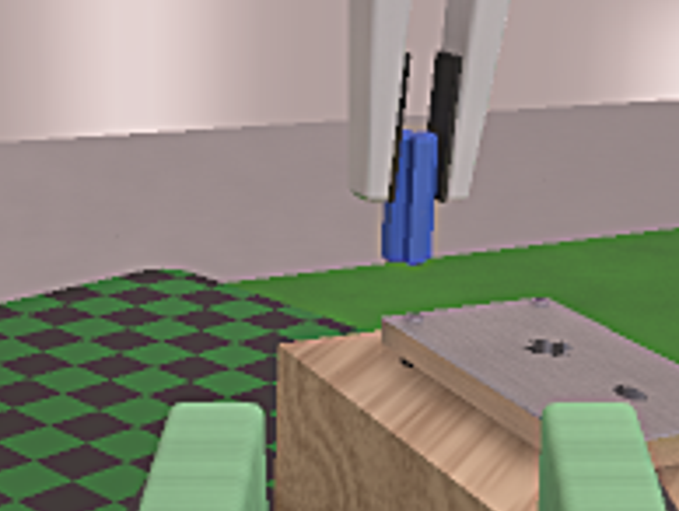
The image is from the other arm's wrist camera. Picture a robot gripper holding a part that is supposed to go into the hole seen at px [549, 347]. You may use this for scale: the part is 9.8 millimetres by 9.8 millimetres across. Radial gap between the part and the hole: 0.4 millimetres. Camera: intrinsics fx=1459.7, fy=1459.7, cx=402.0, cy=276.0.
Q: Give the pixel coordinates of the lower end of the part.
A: [406, 259]
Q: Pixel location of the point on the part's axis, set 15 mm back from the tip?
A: [409, 188]
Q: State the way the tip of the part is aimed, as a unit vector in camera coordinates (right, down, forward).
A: [-0.05, 0.96, 0.29]
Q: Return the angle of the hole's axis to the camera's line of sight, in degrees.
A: 71
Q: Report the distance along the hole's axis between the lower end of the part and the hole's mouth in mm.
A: 24.2 mm
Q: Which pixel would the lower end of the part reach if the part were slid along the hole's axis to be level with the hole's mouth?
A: [400, 370]
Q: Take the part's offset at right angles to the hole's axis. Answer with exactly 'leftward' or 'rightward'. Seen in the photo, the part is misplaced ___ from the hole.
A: leftward
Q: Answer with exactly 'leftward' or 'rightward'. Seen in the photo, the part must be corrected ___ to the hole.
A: rightward
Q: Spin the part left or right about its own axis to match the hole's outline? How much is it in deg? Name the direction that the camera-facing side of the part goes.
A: Hard to tell from this view: somewhere between 22 deg left and 13 deg right. A closer look or another angle would help.
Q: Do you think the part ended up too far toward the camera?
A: Yes
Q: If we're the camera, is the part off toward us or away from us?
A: toward us
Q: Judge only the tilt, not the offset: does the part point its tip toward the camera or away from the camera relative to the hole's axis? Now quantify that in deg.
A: 0 deg
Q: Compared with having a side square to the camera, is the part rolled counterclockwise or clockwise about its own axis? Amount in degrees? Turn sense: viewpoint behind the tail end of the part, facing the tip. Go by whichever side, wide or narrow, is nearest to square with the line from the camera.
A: Unclear from this view: probably between 8 deg counterclockwise and 43 deg counterclockwise. I'd look again from closer, or from another side.
